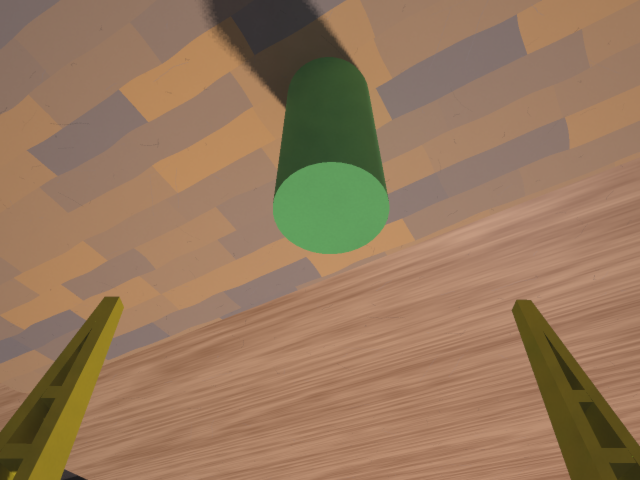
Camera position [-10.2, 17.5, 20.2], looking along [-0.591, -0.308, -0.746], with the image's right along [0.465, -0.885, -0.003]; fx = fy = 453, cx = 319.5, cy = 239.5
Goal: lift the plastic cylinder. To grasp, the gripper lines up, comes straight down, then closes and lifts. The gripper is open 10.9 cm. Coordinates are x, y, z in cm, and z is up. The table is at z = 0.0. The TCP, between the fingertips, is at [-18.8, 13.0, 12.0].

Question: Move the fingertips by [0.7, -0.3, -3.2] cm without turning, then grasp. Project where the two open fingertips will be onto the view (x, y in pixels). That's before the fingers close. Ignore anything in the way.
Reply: [166, 216] and [504, 219]

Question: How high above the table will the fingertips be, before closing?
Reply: 8.8 cm

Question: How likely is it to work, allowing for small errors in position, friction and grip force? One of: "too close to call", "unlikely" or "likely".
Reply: unlikely
